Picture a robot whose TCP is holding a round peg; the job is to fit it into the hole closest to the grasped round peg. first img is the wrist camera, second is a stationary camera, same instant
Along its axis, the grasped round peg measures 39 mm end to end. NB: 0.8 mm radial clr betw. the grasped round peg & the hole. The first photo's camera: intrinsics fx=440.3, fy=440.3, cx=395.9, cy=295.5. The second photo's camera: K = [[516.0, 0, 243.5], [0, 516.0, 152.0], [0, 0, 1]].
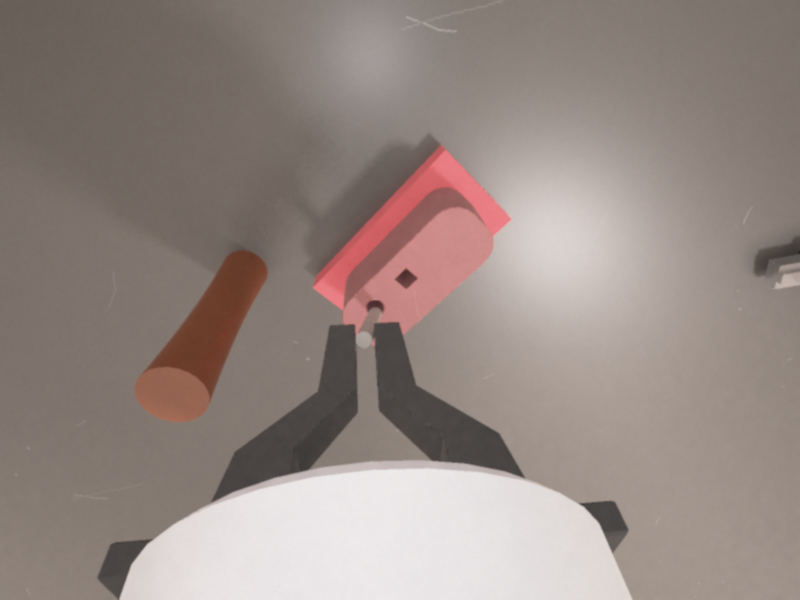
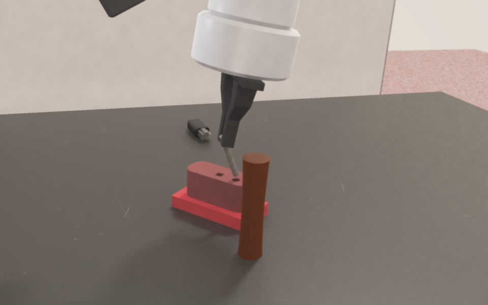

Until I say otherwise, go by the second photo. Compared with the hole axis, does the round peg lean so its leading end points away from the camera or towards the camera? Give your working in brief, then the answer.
Leading end at (236, 175)
20 mm back along its center line: (229, 155)
If it were straight, that would be at (237, 153)
The difference has a component of 1.5 px towards the camera
At about 0.48 px/mm, that's 1.5 / 0.48 = 3.1 mm
Its rear end leans asin(3.1 / 20) = 9° that way, so its leading end points away from the camera
Answer: Away
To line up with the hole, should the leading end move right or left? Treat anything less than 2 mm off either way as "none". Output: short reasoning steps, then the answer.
Leading end at (236, 175), hole at (235, 179)
Gap along the axis ≈ 3.9 mm
Pushed straight in, it lands at (235, 179)
Its miss has a component of 0.0 px left
Scale that way ≈ 1.2 px/mm
Offset = 0.0 / 1.2 = 0.0 mm
Answer: none
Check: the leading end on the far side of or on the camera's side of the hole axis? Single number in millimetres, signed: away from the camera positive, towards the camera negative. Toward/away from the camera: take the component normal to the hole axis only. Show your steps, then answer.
The second photo: leading end at (236, 175), hole at (235, 179)
The first photo: leading end at (375, 313), hole at (375, 308)
Let g be the gap along the axis, d the offset away from the second photo's camera, and s the offset to the right in the second photo
s ≈ 0.0 mm
In the second photo it looks 3.5 mm out along the axis: 0.9 g + 0.43 d = 3.5
In the first photo it looks 0.0 mm across the axis (right is positive): 0.97 d - 0.22 s = 0.0
Solving: g = 3.9 mm, d = 0.0 mm
Answer: 0.0
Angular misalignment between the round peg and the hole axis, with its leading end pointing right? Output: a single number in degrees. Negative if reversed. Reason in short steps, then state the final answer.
Leading end at (236, 175)
20 mm back along its center line: (229, 155)
If it were straight, that would be at (237, 153)
The difference has a component of 8.0 px left
At about 1.23 px/mm, that's 8.0 / 1.23 = 6.5 mm
Its rear end leans asin(6.5 / 20) = 19° that way, so its leading end points right
Answer: +19
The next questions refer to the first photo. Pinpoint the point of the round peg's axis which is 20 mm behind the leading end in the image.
(370, 325)
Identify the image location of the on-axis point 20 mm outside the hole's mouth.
(375, 339)
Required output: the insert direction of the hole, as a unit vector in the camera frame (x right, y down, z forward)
[-0.05, -0.48, 0.88]
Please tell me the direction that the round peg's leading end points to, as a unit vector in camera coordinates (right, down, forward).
[0.03, -0.14, 0.99]
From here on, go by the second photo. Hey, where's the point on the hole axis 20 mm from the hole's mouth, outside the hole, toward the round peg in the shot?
(236, 157)
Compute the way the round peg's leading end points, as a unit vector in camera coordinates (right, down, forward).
[0.28, 0.82, 0.51]
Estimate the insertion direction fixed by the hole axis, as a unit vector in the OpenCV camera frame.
[-0.05, 0.92, 0.38]
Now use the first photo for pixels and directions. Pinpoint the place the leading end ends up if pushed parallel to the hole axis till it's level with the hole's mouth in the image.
(375, 308)
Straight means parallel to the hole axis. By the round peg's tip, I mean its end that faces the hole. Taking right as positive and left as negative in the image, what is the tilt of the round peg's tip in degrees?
5°
